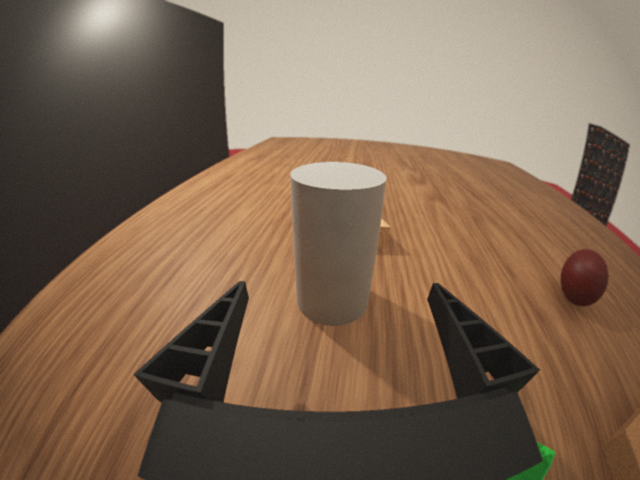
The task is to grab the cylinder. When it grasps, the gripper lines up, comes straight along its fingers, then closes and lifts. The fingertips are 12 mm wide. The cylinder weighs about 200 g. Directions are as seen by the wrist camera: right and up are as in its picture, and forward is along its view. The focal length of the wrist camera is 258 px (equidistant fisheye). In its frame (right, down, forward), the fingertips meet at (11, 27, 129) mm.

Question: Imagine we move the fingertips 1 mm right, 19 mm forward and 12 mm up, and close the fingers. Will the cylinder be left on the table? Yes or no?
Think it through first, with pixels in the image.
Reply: Open fingertips: (256, 263) and (418, 265)
Their height above the table: 49 mm
Way in: clear.
The fingers overlap it by 4 mm from their tips.
They meet a corner or a slope.
That's too steep for friction to hold.
Answer: Yes

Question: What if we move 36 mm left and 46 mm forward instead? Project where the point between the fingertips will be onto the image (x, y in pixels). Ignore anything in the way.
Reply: (283, 279)

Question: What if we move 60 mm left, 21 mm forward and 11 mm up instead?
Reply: (238, 266)

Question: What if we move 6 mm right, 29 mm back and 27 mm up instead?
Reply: (362, 239)

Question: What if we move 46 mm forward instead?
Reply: (335, 279)
